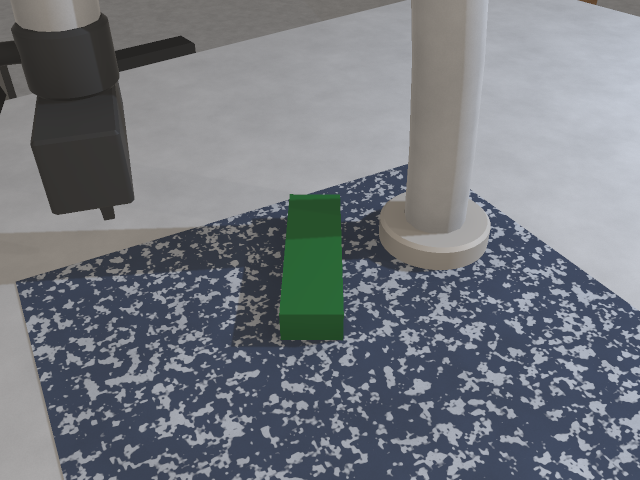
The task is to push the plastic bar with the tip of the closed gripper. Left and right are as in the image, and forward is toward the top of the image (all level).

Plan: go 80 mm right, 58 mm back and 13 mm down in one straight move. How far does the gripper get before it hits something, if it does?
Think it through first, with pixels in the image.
Path of the gripper's tip: [109, 217] to [205, 279]
Height above the table: 42 mm to 29 mm
Nothing is in the way.
Answer: All the way
